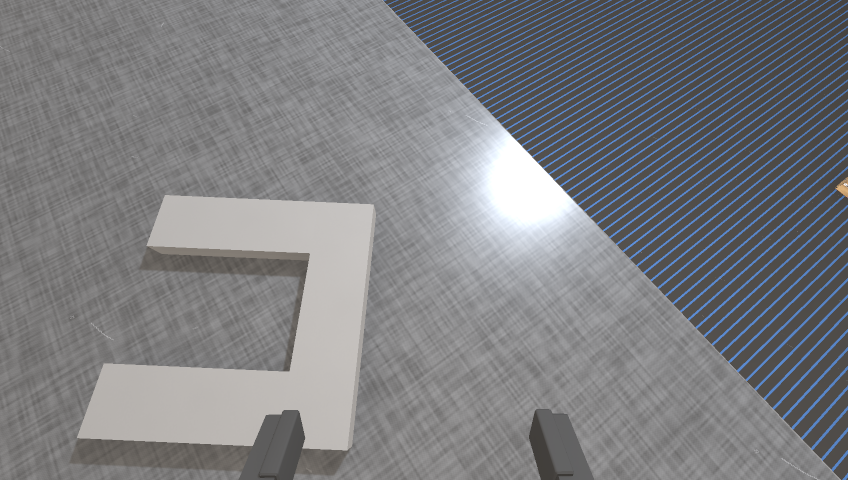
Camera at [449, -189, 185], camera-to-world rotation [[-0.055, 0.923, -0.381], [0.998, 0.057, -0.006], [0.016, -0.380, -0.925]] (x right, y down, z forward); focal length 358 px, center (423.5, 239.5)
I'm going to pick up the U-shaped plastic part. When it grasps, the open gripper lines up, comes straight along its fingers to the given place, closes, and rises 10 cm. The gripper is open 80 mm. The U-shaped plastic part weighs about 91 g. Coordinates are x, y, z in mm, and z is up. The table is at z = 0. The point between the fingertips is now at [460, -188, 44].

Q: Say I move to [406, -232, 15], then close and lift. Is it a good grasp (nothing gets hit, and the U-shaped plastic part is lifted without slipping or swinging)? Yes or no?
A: Yes
